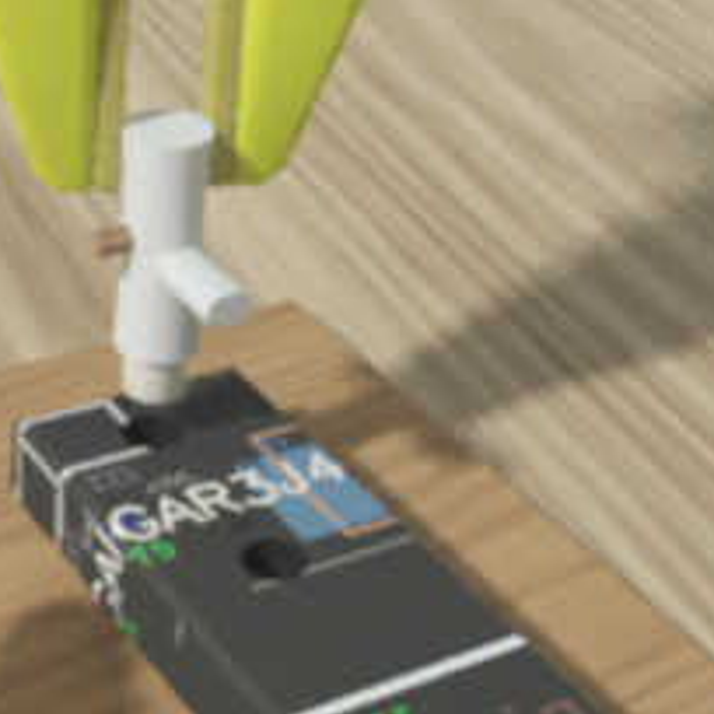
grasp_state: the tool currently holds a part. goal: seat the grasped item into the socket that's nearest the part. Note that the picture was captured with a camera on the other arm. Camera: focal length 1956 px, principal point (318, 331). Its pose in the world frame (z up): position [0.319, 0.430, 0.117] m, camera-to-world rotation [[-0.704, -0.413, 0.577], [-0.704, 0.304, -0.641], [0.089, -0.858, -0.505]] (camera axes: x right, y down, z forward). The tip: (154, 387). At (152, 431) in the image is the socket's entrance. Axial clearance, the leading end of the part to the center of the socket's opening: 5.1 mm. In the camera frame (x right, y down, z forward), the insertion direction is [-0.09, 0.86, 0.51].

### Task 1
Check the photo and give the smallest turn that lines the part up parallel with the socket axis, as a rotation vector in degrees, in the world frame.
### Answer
[0, 0, 0]
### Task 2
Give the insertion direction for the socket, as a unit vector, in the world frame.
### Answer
[0.00, 0.00, -1.00]
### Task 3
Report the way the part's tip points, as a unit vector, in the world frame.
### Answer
[0.00, 0.00, -1.00]
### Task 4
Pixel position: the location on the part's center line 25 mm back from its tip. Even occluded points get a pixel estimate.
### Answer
(167, 147)
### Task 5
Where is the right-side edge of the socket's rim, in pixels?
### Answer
(183, 433)
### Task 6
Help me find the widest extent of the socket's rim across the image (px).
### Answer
63 px
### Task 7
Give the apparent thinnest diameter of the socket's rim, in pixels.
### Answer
35 px
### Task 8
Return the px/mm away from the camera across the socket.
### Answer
5.8
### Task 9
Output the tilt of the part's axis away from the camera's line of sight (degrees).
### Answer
58 degrees
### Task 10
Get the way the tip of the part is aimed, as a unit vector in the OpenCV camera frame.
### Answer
[-0.09, 0.86, 0.50]
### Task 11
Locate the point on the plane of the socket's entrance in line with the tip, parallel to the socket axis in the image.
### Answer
(152, 432)
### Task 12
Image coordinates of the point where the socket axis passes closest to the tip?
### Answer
(154, 387)
